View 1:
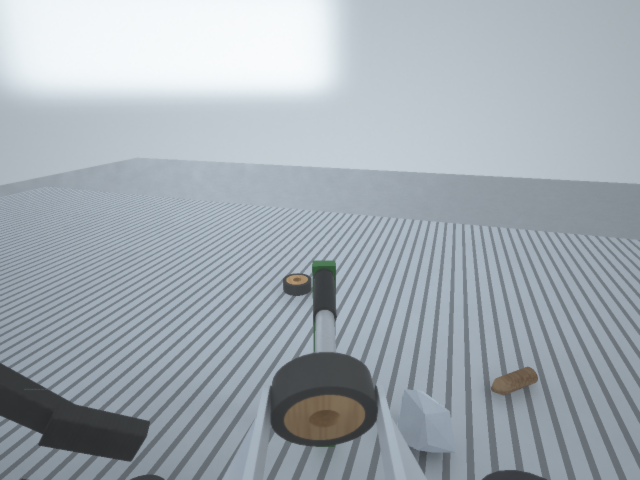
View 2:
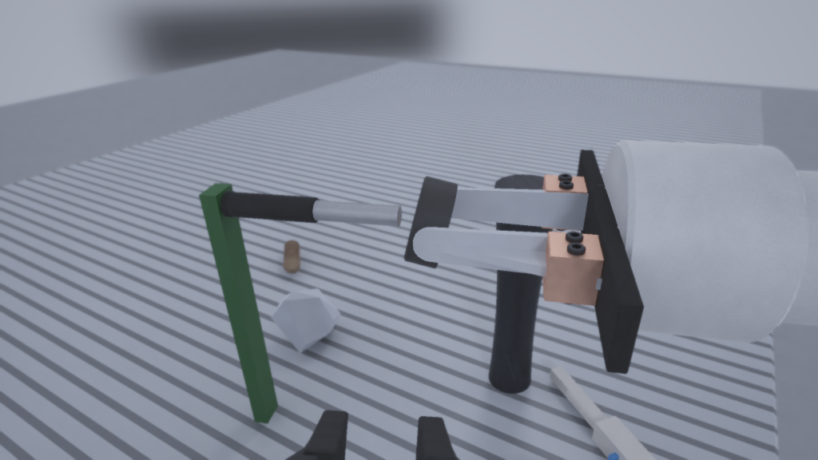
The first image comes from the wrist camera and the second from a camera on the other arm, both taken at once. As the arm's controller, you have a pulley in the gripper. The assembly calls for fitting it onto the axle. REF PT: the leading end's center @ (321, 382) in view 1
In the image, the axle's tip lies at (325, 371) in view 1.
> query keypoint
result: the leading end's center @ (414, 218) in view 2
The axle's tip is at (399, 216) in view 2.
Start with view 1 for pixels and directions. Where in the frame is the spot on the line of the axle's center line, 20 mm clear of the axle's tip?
(326, 413)
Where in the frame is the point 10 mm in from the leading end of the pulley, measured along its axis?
(324, 409)
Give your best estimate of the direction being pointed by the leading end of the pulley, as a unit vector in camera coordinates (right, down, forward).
[-0.07, -0.57, 0.82]
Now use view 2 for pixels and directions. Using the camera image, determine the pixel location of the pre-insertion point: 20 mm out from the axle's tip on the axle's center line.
(448, 219)
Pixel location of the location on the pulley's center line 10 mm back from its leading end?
(438, 224)
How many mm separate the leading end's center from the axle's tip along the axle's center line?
6.4 mm
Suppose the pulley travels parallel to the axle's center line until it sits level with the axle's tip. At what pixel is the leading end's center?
(398, 217)
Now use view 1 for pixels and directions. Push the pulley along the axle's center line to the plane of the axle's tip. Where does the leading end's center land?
(321, 370)
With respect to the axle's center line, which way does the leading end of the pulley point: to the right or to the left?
Left
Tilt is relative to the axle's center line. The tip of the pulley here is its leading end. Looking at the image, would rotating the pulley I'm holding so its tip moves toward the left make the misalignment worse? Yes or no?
Yes
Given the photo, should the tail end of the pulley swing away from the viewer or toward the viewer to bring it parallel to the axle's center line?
Toward
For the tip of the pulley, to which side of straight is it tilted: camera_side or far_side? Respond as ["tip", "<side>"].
["tip", "camera_side"]
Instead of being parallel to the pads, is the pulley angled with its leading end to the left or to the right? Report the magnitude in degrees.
Left, 4 deg
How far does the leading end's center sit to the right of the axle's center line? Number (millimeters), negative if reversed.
-1.5
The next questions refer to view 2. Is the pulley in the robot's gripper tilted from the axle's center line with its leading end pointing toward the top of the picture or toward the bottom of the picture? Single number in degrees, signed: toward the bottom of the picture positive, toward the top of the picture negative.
-10
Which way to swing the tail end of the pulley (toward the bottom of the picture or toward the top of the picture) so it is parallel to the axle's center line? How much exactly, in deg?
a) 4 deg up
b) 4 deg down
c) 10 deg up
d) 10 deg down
c
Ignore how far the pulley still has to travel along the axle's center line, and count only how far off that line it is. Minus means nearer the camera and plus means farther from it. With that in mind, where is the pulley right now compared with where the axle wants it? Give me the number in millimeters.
-1.5 mm
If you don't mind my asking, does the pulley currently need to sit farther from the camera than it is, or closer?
farther
